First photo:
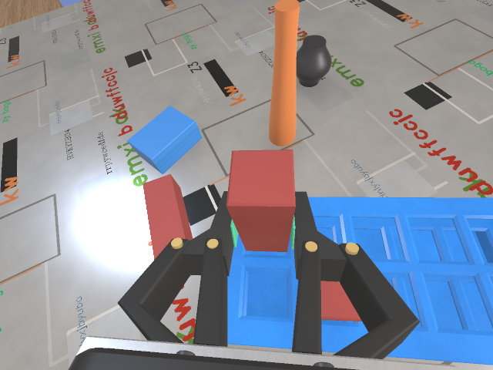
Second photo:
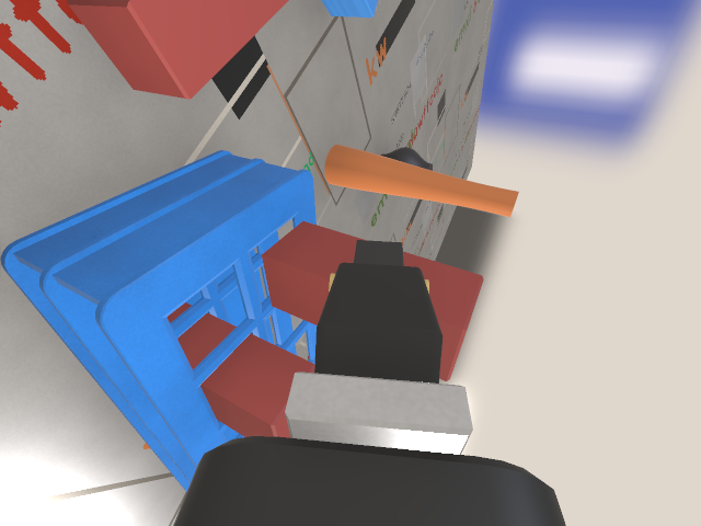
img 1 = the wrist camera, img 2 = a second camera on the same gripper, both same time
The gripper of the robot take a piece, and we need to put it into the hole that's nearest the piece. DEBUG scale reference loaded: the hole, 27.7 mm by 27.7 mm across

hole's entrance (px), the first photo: (266, 233)
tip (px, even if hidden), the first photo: (266, 232)
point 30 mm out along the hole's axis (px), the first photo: (265, 217)
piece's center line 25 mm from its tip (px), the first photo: (265, 218)
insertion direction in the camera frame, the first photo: [0.10, 0.48, 0.87]
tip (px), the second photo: (285, 262)
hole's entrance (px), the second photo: (280, 261)
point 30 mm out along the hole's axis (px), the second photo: (343, 284)
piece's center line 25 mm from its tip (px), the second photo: (338, 281)
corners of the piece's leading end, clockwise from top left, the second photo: (261, 254), (300, 223), (305, 268), (271, 302)
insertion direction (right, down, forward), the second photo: [-0.88, -0.30, 0.36]
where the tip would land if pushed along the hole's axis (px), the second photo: (281, 260)
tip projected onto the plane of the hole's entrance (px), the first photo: (266, 233)
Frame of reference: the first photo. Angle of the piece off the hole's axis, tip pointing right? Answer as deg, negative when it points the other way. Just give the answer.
0
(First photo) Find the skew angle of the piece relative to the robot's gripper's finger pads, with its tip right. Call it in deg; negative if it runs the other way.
0
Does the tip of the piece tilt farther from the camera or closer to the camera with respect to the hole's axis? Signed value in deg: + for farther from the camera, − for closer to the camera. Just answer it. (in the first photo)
0
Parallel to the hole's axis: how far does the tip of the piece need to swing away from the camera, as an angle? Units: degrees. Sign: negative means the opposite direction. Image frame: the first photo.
0
